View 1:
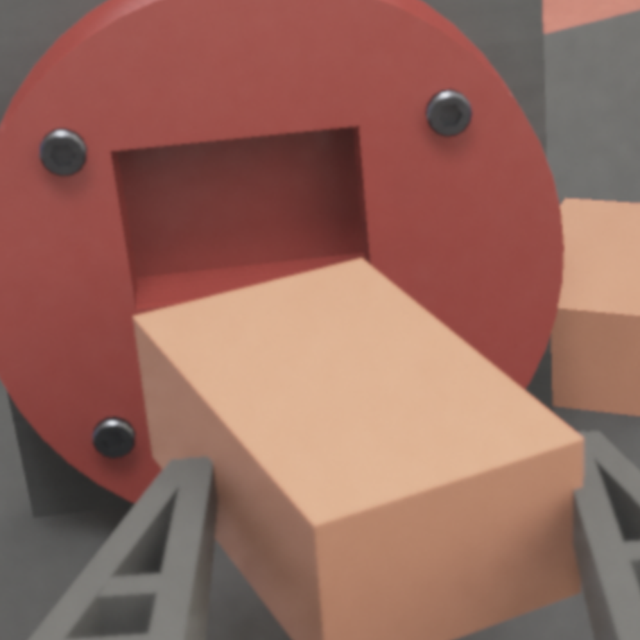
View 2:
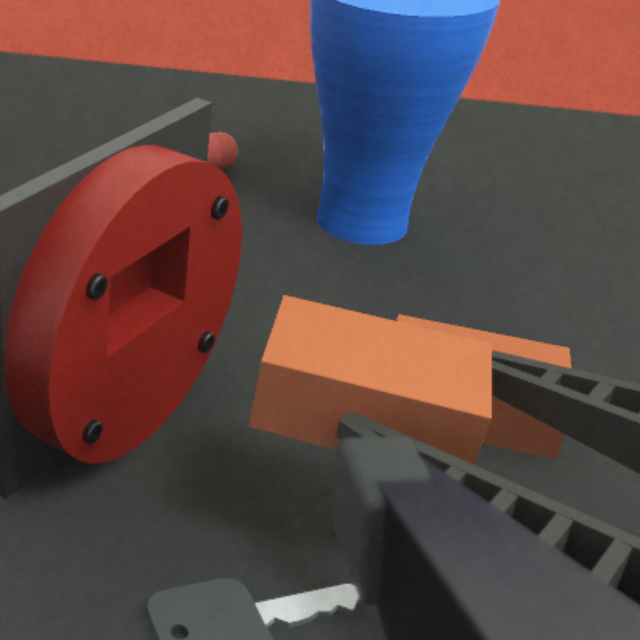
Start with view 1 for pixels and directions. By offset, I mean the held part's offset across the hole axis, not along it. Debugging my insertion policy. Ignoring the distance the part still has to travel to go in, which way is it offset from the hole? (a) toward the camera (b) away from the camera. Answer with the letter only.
b
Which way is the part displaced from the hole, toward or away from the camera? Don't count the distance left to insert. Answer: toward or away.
away
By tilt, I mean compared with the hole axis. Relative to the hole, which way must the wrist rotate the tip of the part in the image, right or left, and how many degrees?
Right, 20 degrees
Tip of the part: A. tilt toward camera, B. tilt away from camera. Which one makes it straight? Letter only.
B
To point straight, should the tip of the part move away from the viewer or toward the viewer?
away
